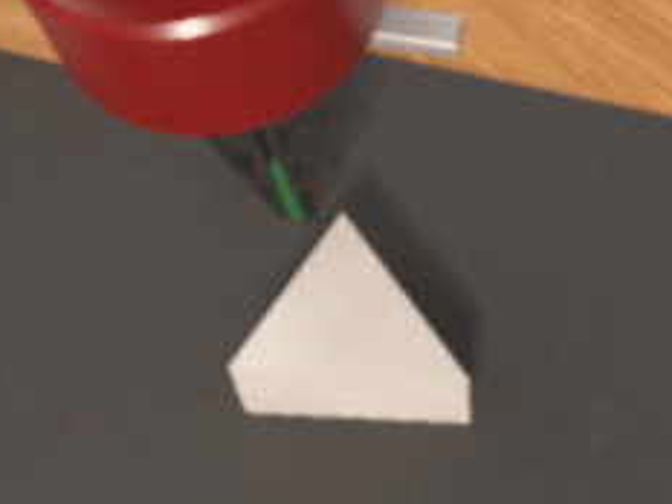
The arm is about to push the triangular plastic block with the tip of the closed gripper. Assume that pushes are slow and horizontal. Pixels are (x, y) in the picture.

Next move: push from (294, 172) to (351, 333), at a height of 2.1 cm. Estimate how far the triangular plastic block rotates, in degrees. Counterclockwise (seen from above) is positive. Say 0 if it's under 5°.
-28
